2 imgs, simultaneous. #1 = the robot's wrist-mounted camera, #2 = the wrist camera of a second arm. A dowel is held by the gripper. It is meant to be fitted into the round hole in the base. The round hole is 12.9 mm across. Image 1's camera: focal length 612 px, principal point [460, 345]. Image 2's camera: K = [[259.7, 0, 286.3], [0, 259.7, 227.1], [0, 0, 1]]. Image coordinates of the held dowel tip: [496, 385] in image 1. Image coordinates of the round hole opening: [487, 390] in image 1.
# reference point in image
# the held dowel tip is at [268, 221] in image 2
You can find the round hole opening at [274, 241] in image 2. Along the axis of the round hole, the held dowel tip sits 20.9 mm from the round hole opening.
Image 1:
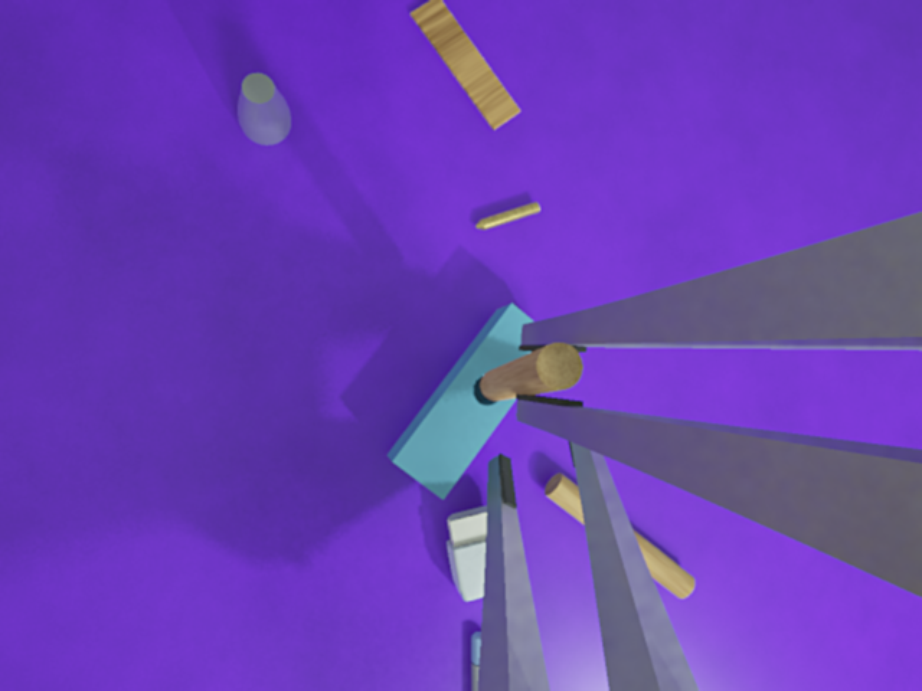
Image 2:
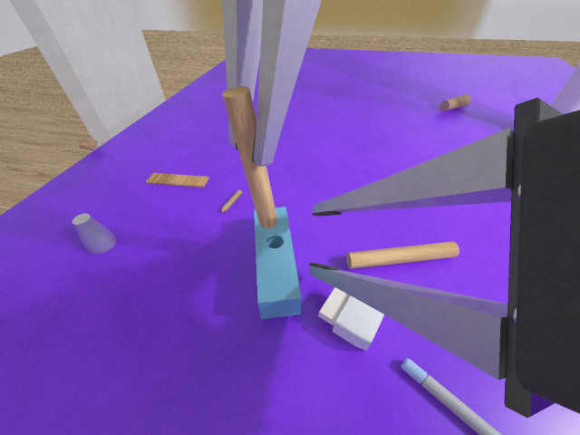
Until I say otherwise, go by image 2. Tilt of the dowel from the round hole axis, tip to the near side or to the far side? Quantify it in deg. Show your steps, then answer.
Tip at [268, 221]
50 mm back along its center line: [252, 159]
If it were straight, that would be at [261, 158]
The difference has a component of 0.0 px to the far side
At about 0.98 px/mm, that's 0.0 / 0.98 = 0.0 mm
Its tail end leans asin(0.0 / 50) = 0° that way
So: 0°

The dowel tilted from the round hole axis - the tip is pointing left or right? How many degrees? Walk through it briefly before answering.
Tip at [268, 221]
50 mm back along its center line: [252, 159]
If it were straight, that would be at [261, 158]
The difference has a component of 9.1 px left
At about 1.82 px/mm, that's 9.1 / 1.82 = 5.0 mm
Its tail end leans asin(5.0 / 50) = 6° that way, so its tip points right
So: Right, 6°
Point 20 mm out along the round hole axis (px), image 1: [500, 390]
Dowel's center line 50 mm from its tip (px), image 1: [526, 376]
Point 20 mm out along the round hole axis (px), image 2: [273, 222]
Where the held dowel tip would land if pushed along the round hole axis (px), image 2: [270, 241]
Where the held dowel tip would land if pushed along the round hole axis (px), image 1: [482, 385]
